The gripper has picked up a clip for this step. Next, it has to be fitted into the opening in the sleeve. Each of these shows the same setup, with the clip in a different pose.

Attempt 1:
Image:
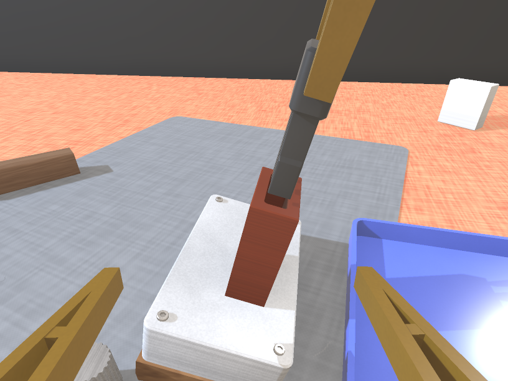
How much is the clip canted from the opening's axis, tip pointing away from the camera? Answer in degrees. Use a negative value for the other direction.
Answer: 0
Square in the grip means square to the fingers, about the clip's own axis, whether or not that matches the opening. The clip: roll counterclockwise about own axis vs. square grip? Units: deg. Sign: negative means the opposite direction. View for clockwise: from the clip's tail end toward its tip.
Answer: 0
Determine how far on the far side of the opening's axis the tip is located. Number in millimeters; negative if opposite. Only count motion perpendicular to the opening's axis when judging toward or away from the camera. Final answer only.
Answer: 0

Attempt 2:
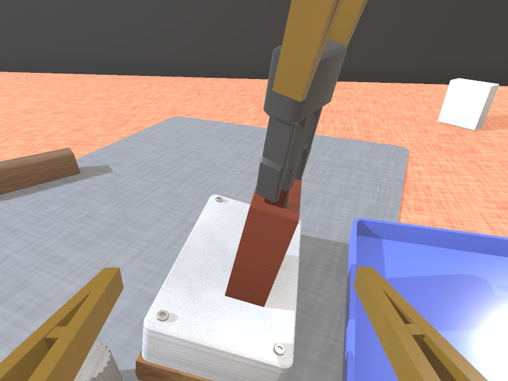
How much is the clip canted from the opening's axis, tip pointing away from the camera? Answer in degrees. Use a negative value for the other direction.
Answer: +6
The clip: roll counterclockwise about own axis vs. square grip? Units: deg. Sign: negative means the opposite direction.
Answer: -9
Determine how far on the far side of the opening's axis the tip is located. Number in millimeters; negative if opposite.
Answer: -3

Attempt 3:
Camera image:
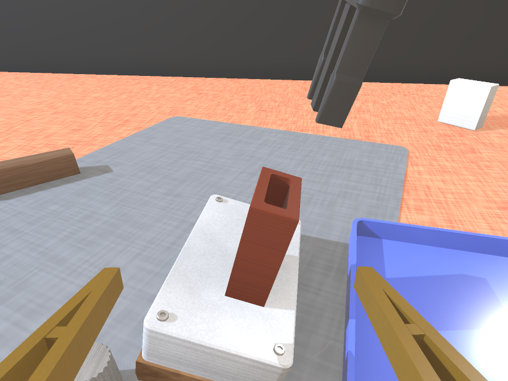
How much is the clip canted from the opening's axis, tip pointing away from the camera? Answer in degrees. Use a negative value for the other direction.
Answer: +5

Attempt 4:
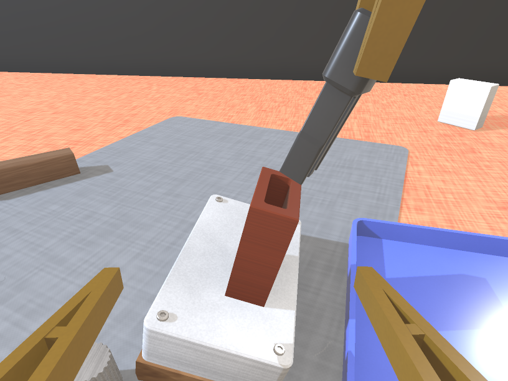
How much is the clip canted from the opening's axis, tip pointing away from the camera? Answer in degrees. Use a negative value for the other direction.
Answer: -3
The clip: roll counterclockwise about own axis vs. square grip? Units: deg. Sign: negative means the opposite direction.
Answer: -18
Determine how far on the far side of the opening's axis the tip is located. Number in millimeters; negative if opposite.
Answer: -5

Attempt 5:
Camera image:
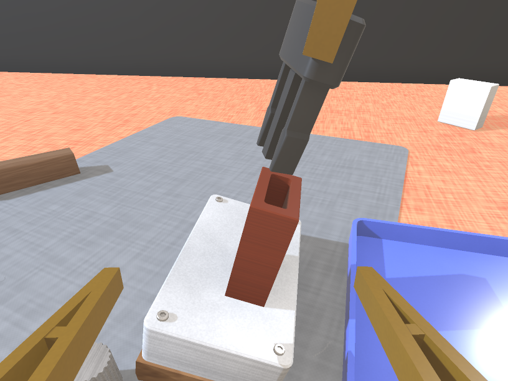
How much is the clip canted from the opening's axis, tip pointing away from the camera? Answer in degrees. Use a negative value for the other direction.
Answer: -1
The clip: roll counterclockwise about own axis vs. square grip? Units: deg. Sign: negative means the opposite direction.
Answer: +22
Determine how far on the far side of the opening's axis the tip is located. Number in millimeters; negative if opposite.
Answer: -2

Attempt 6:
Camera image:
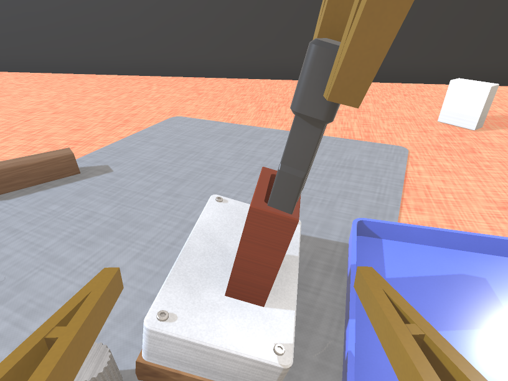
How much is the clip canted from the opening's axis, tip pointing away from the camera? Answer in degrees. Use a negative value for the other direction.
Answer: -2
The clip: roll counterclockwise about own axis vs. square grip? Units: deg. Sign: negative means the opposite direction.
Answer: -18
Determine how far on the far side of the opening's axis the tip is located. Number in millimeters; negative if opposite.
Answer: -12
